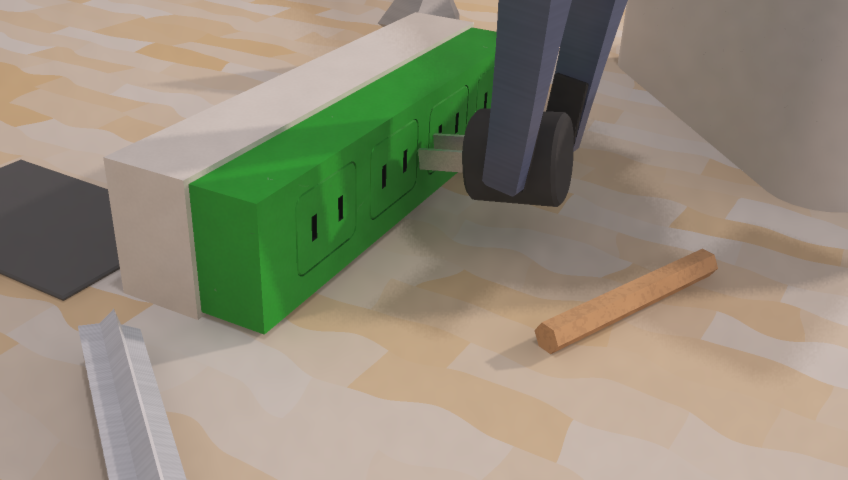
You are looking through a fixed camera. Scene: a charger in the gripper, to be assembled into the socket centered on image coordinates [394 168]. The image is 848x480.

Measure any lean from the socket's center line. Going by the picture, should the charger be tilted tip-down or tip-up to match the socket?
tip-up
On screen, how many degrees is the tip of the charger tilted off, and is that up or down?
9°, down
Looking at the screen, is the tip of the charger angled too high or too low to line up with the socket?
Too low
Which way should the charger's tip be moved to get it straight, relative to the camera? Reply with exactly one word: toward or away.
away
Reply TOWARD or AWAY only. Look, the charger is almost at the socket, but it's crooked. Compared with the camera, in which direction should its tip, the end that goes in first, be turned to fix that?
AWAY
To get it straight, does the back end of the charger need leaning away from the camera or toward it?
Toward the camera
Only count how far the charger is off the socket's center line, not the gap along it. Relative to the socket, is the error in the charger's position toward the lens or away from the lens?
Away from the lens
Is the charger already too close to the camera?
No
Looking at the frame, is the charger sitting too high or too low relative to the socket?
Too high
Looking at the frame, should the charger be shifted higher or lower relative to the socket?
Lower
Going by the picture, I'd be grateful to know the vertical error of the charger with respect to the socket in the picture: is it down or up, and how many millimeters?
Up, 7.4 mm
